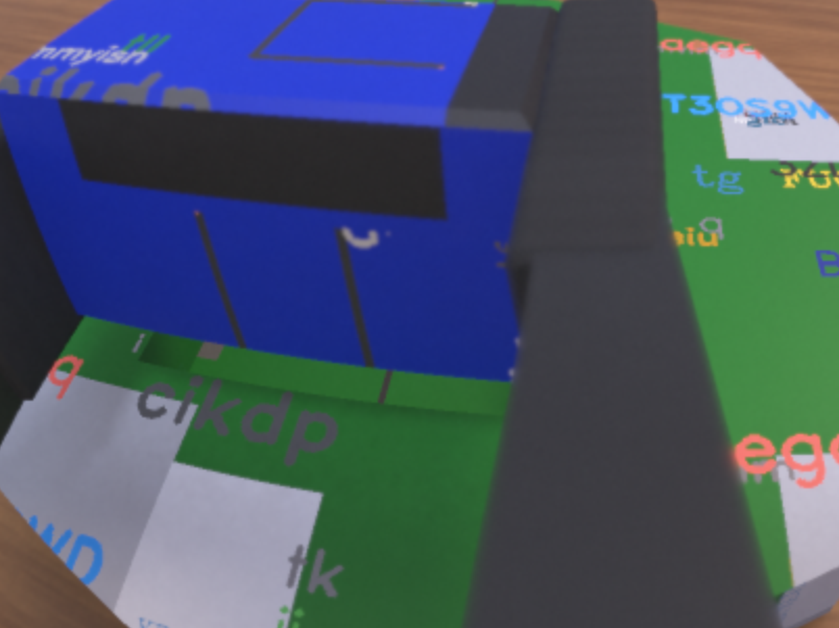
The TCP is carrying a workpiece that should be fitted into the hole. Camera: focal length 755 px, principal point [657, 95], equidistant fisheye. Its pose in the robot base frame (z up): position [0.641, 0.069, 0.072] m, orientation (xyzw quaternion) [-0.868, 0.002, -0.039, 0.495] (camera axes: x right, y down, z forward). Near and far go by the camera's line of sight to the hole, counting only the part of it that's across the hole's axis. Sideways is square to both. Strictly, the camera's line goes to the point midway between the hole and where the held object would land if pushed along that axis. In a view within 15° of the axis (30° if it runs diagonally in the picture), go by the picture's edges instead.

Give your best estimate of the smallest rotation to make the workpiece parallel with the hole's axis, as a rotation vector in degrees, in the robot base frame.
[3, -1, 0]
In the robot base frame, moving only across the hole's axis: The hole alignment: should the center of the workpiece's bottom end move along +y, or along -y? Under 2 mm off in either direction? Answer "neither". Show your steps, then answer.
Move right ≈ 3.1 mm, along [0.89, 0.46, 0.00]
Move farther from the camera ≈ 5.6 mm, along [-0.46, 0.89, 0.00]
y: 3.1 × 0.46 + 5.6 × 0.89 = 6.4 mm
So: +y
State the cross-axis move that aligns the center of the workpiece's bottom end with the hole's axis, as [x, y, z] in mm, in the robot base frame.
[0.2, 6.4, 0.0]
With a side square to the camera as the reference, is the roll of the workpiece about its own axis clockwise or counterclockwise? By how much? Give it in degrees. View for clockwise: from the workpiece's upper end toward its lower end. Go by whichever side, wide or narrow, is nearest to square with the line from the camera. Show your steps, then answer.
Across its lower end, its midline runs from [133, 257] to [539, 306]
Square to the camera, that would run from [105, 328] to [523, 234]
So it's rolled about 29° clockwise
So: 29° clockwise
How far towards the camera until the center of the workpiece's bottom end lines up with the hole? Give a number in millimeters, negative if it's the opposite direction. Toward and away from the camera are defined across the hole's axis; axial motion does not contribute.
-5.6
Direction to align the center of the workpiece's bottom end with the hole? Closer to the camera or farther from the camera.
farther
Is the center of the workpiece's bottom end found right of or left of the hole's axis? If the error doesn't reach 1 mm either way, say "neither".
left
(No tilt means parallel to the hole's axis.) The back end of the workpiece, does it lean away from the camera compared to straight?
Yes
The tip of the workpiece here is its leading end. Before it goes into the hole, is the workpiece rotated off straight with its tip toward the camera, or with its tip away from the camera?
It's rotated with its tip toward the camera.
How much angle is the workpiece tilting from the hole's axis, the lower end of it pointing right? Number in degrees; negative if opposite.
-2
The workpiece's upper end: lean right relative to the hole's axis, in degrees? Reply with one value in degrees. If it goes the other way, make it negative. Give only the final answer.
2
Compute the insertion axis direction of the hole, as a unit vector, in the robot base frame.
[0.00, 0.00, -1.00]
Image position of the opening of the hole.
[358, 314]
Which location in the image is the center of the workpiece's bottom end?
[315, 284]
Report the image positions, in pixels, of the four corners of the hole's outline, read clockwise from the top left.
[215, 228], [578, 259], [565, 419], [137, 361]
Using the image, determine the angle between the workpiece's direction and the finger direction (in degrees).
93
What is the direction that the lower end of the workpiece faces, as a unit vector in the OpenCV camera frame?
[-0.08, 0.89, 0.46]
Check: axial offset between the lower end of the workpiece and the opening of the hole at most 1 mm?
no
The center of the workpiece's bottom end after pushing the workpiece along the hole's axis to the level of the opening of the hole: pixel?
[340, 362]
